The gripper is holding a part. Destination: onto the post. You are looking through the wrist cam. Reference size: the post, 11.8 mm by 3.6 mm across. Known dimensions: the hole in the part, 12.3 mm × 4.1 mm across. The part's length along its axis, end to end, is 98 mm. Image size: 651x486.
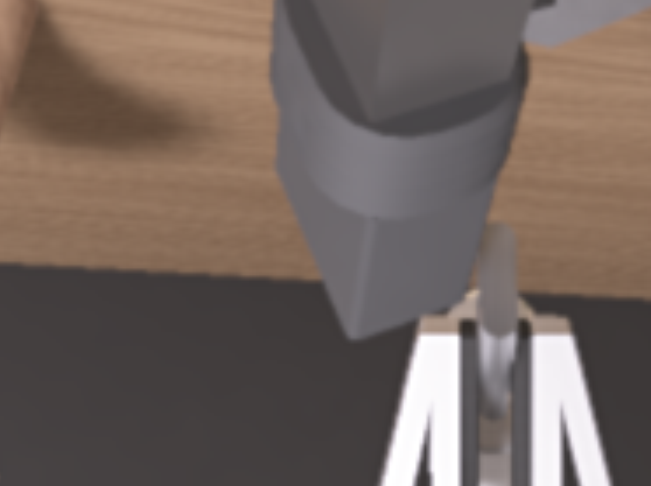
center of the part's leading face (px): (368, 231)
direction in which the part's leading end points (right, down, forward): [-0.07, 0.58, 0.81]
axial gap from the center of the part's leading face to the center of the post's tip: 1.8 mm
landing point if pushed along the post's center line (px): (369, 237)
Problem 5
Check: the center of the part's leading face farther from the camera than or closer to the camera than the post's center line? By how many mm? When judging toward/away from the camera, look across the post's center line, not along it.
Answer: farther, 4.5 mm
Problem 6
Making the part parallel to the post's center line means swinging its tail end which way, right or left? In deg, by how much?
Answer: left, 7°
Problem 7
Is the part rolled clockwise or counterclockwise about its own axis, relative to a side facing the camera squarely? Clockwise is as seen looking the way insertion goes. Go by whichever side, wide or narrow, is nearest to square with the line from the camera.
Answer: counterclockwise
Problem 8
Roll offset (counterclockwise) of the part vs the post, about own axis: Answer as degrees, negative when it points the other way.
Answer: 23
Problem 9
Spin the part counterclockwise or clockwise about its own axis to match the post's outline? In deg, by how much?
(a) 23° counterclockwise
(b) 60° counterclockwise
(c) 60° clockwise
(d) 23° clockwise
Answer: d
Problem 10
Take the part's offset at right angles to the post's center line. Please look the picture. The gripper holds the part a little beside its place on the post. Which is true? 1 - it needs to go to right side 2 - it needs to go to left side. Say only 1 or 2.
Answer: 1
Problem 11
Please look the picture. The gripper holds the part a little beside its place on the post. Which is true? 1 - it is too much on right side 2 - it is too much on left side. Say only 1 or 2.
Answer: 2
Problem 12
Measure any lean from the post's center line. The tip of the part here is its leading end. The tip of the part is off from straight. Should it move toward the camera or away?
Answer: away
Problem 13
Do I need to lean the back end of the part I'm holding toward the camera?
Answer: Yes.
